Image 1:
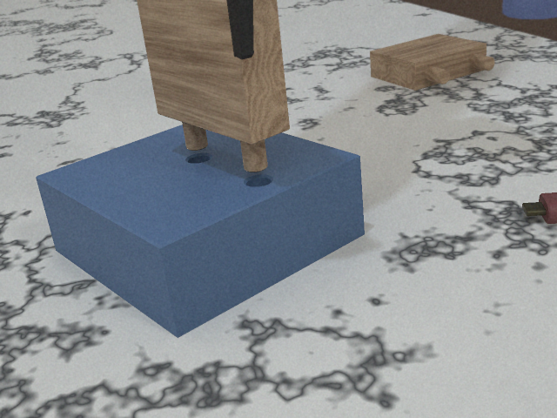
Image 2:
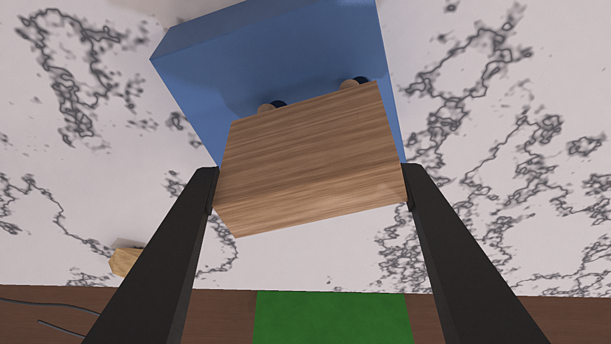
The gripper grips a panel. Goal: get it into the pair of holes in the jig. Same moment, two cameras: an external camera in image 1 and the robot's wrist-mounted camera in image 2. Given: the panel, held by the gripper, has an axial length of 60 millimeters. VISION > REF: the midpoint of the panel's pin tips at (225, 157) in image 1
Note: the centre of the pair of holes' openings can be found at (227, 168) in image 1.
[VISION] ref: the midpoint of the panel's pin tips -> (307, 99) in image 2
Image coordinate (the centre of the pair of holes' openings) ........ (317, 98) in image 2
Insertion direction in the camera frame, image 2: [-0.01, -0.67, 0.74]
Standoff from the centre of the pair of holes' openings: 2.8 mm
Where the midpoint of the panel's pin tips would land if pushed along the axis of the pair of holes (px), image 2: (307, 96)

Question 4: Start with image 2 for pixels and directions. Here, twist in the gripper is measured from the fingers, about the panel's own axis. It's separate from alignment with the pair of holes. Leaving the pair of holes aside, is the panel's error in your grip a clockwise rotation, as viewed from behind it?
No

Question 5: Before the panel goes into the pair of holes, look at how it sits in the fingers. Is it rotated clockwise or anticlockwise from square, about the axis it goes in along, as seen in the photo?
It's rotated anticlockwise from square.
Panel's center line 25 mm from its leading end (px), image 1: (215, 92)
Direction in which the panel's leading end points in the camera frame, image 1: [0.10, 0.89, 0.43]
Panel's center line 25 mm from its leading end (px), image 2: (308, 135)
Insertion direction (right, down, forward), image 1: [0.10, 0.89, 0.44]

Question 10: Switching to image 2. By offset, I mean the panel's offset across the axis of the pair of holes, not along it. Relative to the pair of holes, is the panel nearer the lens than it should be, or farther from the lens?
Nearer

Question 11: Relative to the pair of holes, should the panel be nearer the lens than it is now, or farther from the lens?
Farther

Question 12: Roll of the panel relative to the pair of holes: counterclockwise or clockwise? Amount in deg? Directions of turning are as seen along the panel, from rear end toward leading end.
0°
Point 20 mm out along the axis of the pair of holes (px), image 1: (219, 116)
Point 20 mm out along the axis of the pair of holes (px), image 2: (319, 125)
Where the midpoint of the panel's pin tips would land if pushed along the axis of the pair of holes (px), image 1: (226, 164)
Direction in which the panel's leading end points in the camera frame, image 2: [-0.01, -0.67, 0.74]
